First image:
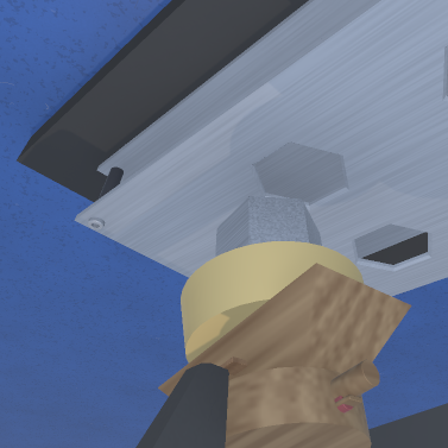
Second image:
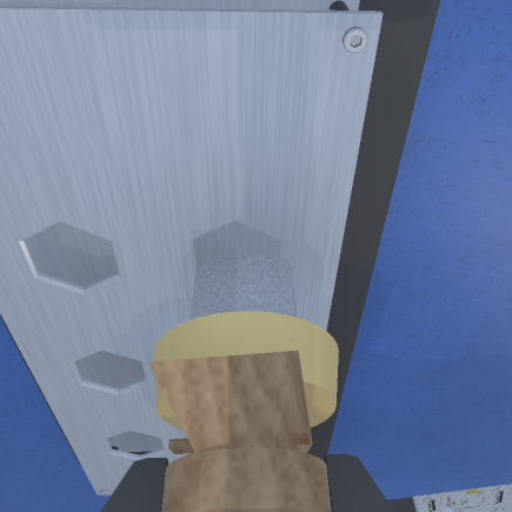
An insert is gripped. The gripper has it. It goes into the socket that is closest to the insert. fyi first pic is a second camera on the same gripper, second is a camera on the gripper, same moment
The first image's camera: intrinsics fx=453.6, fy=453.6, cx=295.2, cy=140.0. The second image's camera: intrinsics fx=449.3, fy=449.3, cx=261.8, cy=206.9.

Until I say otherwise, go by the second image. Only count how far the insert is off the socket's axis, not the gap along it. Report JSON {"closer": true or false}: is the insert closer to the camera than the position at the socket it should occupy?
{"closer": true}
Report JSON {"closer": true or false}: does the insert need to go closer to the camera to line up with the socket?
{"closer": false}
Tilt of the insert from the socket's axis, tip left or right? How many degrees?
0 degrees
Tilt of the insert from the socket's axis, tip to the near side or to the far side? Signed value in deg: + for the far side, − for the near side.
-9
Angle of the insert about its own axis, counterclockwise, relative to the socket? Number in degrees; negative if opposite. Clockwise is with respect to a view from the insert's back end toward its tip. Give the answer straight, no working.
9
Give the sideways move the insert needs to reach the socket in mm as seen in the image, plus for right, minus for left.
-3 mm
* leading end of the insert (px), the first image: (269, 227)
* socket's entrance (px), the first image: (300, 178)
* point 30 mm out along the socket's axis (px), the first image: (298, 266)
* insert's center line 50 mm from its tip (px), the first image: (281, 417)
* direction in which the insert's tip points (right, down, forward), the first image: [-0.09, -0.62, 0.78]
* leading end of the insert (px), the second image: (246, 278)
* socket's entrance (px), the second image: (235, 259)
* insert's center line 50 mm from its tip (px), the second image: (246, 482)
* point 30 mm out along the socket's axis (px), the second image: (233, 339)
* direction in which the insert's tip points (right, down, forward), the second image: [-0.02, -0.73, 0.68]
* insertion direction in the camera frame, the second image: [-0.03, -0.62, 0.78]
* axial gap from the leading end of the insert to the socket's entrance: 16 mm
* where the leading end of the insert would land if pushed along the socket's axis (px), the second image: (246, 239)
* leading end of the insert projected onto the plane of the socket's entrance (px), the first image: (272, 184)
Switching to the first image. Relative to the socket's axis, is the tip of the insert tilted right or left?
left
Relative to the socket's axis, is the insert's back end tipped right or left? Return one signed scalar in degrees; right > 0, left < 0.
6
